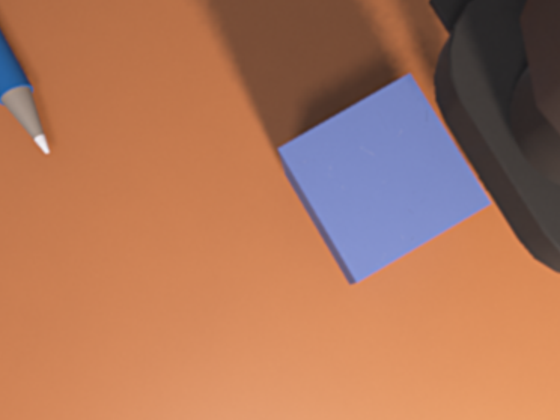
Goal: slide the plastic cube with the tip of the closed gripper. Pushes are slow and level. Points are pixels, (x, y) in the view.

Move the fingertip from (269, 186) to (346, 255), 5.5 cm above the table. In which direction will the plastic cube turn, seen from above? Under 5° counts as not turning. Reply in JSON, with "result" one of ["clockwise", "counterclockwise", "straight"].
{"result": "counterclockwise"}
